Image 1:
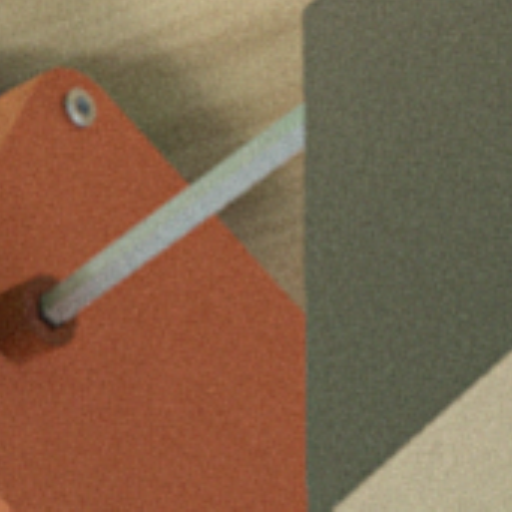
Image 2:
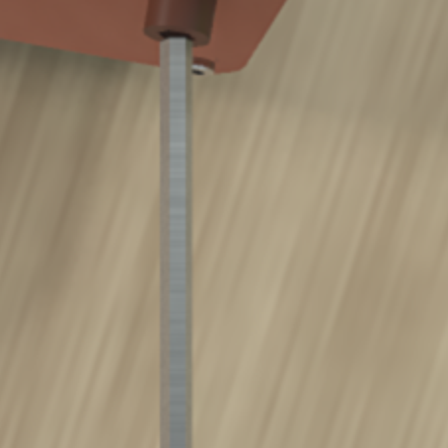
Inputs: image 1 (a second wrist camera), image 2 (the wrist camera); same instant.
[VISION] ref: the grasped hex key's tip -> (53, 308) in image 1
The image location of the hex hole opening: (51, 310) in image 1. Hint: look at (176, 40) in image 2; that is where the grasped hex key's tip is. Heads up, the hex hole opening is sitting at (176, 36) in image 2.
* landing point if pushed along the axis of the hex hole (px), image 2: (177, 36)

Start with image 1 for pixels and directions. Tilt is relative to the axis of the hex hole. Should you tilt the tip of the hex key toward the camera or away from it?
toward

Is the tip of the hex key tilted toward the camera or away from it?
away
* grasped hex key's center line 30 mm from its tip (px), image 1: (263, 154)
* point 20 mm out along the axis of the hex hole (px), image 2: (142, 232)

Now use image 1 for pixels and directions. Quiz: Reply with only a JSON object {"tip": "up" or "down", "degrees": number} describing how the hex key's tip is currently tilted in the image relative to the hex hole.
{"tip": "down", "degrees": 8.6}

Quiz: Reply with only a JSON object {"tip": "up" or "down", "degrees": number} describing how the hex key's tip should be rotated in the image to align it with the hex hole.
{"tip": "up", "degrees": 8.6}
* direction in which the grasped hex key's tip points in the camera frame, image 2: [0.00, -1.00, 0.00]
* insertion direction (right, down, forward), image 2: [0.17, -0.98, 0.01]
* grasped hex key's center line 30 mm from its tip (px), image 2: (176, 339)
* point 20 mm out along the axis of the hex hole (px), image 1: (213, 237)
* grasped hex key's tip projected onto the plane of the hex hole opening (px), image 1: (50, 309)
